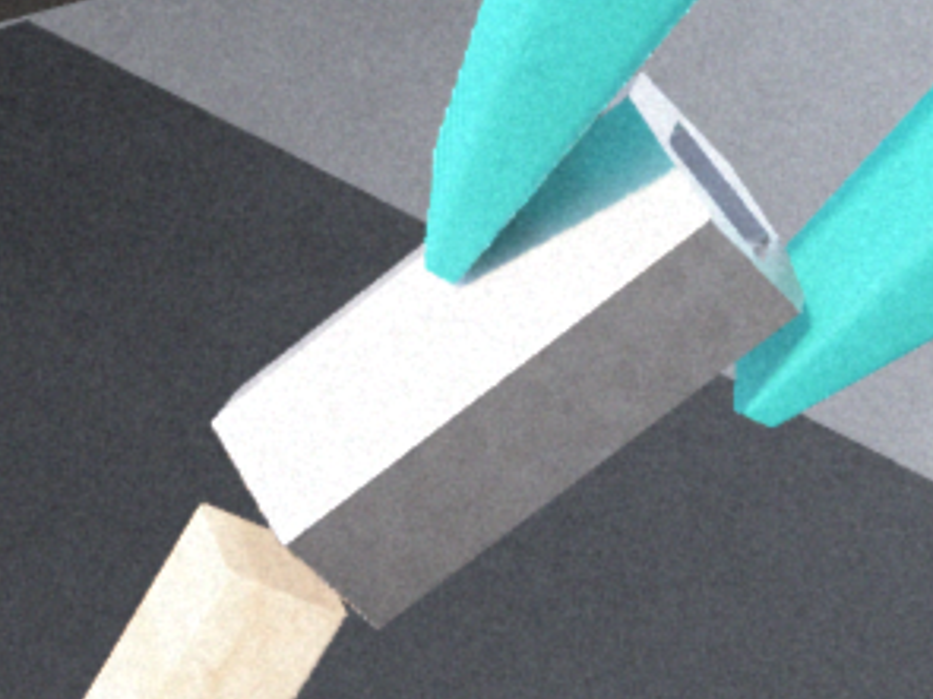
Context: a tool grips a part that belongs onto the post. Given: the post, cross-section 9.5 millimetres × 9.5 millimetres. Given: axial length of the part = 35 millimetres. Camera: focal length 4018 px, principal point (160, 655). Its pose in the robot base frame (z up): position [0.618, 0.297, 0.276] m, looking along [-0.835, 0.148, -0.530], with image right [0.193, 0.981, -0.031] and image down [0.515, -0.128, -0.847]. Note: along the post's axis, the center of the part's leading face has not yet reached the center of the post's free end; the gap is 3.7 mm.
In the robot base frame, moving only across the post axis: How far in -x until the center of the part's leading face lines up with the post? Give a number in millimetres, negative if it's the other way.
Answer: -1.4

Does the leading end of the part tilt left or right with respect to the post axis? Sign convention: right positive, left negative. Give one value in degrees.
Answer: -20

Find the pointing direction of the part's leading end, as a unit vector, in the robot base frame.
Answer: [-0.12, -0.76, -0.64]

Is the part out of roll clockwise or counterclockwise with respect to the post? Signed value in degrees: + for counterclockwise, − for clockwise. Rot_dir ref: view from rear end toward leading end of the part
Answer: -27

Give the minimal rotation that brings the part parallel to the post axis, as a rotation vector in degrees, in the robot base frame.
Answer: [19, -6, 4]

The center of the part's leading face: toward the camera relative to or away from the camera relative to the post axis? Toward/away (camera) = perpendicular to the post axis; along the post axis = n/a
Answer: away
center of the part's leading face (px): (305, 509)
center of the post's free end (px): (273, 559)
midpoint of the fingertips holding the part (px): (596, 295)
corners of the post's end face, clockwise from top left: (198, 501), (316, 548), (348, 618), (227, 571)
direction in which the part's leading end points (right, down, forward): [-0.75, 0.57, 0.32]
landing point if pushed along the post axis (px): (278, 553)
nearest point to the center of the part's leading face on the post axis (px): (300, 515)
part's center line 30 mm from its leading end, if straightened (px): (533, 133)
